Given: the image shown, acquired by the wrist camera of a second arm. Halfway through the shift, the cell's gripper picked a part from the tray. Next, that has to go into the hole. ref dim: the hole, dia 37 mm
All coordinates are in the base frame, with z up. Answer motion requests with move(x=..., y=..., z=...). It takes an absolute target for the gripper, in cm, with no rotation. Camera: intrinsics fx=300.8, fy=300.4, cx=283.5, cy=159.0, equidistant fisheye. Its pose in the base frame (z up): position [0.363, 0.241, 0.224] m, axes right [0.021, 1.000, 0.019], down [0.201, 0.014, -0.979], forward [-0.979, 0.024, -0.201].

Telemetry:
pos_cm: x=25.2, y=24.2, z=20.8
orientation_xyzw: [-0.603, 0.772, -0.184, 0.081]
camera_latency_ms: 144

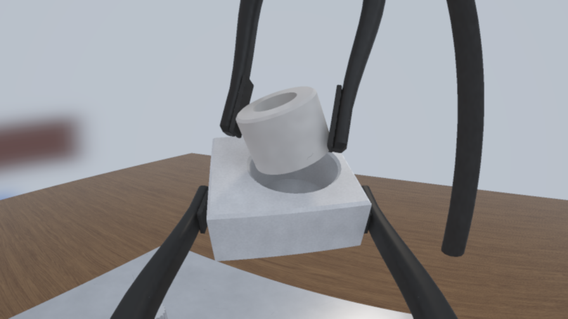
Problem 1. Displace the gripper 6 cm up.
move(x=25.2, y=24.2, z=26.8)
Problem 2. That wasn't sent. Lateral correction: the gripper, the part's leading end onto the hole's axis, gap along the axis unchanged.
move(x=25.0, y=24.3, z=20.9)
